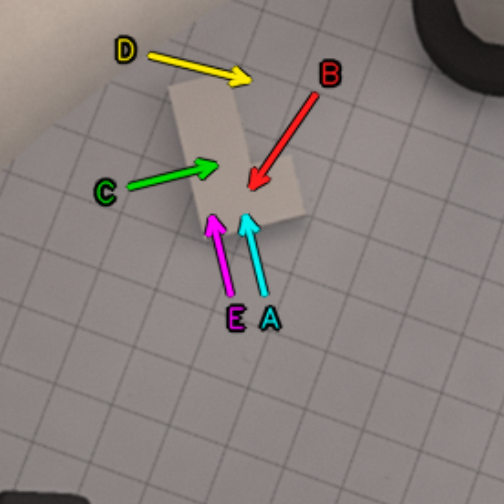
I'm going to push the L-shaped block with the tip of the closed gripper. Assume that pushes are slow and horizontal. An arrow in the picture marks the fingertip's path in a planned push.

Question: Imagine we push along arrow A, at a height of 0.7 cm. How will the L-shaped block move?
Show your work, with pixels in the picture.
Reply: The push goes from [264, 294] to [245, 217].
In the picture, it goes mostly up.
The center of mass is at [230, 163].
The push's line passes through the center of mass.
Pushing up, through the center of mass, slides it with almost no turn.
Answer: It slides along with almost no turn.
